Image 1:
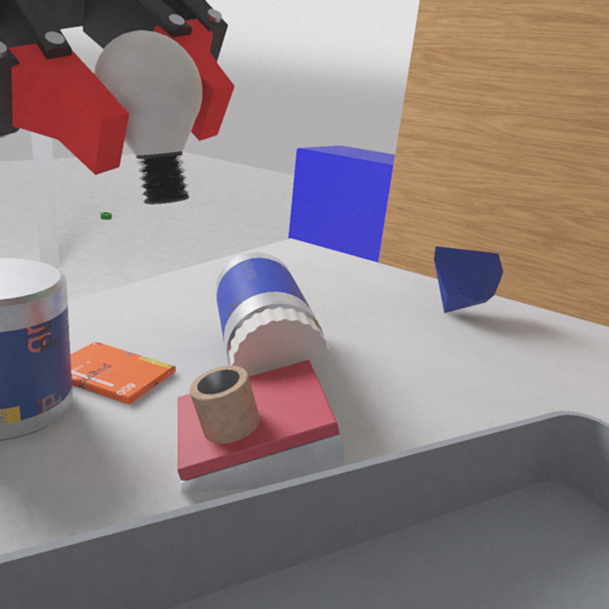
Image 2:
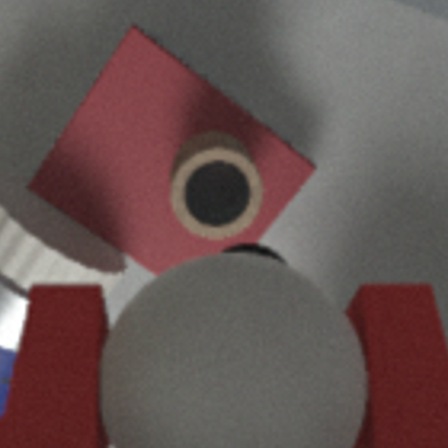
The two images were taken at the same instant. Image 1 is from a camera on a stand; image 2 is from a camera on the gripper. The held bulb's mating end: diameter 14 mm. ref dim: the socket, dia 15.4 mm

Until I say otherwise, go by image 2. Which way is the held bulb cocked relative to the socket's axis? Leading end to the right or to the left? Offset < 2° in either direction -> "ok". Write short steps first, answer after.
Leading end at (248, 285)
30 mm back along its center line: (231, 379)
If it were straight, that would be at (274, 381)
The difference has a component of 42.6 px to the left
At about 8.78 px/mm, that's 42.6 / 8.78 = 4.9 mm
Its tail end leans asin(4.9 / 30) = 9° that way, so its leading end points to the right
Answer: Right
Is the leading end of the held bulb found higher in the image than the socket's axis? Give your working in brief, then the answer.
Leading end at (248, 285), socket at (217, 194)
Gap along the axis ≈ 66.3 mm
Pushed straight in, it lands at (219, 178)
Its miss has a component of 15.9 px toward the top of the picture
Scale that way ≈ 4.38 px/mm
Offset = 15.9 / 4.38 = 3.6 mm
Answer: Yes
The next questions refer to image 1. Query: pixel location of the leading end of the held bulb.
(167, 200)
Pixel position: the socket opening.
(218, 381)
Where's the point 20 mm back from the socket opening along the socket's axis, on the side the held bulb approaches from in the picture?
(202, 332)
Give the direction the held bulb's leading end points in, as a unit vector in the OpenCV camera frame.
[0.09, 0.95, 0.31]
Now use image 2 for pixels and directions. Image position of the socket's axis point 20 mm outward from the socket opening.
(223, 219)
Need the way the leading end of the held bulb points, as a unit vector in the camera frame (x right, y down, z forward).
[0.16, -0.44, 0.88]
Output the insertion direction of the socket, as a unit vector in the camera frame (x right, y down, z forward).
[0.00, -0.45, 0.89]
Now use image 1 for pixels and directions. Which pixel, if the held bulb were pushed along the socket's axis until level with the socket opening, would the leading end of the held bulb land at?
(224, 384)
